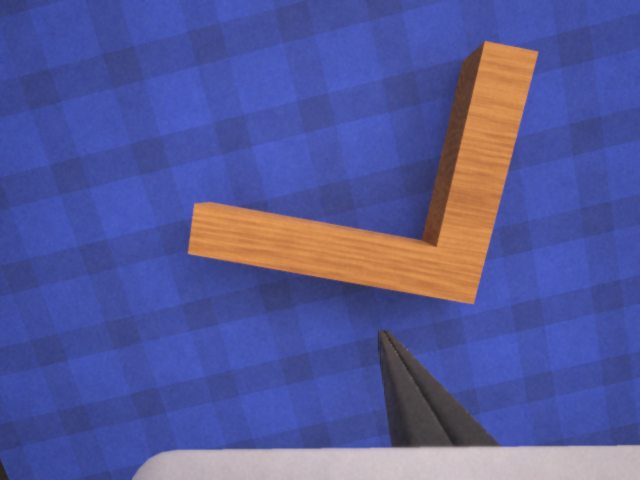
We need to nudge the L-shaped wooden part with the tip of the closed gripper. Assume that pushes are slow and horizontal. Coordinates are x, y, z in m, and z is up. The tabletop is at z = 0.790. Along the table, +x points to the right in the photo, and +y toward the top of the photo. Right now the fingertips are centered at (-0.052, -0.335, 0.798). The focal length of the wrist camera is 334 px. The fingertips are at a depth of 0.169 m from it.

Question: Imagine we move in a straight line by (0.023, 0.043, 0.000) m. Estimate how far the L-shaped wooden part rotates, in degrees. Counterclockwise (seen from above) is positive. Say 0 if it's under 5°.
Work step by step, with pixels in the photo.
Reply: The push goes from (382, 338) to (432, 254).
In the photo, it goes mostly up.
The center of mass is at (389, 213).
The push's line passes right of the center of mass.
Pushing up, right of the center of mass, turns it counterclockwise.
Answer: 14
